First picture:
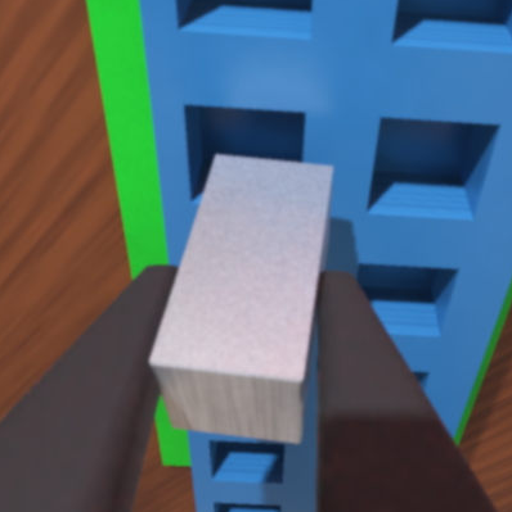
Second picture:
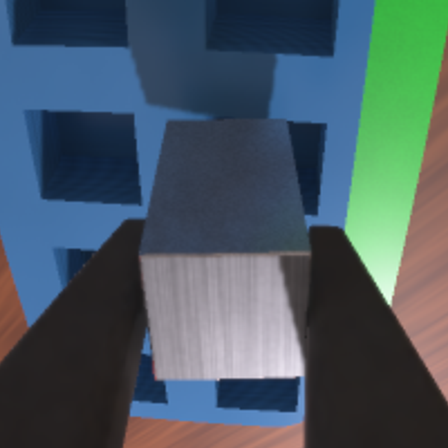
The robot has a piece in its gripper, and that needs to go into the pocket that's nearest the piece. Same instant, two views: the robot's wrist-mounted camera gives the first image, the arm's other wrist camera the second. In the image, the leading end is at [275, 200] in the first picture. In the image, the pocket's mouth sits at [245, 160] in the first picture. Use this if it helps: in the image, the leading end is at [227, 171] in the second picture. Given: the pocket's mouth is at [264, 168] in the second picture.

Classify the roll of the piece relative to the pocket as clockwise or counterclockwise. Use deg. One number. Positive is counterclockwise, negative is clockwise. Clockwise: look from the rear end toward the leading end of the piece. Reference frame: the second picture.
2

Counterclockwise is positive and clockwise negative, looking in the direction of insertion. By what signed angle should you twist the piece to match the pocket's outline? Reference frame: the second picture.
-2°

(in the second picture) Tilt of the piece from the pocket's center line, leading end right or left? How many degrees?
left, 4°

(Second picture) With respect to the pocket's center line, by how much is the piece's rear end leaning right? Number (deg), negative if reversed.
4

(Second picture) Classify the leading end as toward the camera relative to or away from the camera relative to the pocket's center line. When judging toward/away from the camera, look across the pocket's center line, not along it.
toward

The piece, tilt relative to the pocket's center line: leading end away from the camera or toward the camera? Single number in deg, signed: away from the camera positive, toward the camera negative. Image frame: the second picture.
10

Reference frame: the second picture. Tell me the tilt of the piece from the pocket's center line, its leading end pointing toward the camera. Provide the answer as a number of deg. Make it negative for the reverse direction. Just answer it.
-10

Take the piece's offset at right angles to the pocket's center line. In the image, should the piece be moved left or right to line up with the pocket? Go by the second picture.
Right
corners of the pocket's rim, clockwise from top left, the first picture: [183, 104], [305, 112], [299, 209], [190, 203]
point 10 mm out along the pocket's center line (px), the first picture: [239, 195]
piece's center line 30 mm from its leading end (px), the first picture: [240, 361]
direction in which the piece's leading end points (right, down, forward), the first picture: [0.12, -0.76, 0.64]
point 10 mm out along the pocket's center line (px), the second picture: [261, 207]
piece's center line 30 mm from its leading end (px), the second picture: [227, 286]
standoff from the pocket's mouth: 6.0 mm
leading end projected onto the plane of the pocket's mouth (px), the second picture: [231, 149]
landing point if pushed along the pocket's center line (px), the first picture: [277, 179]
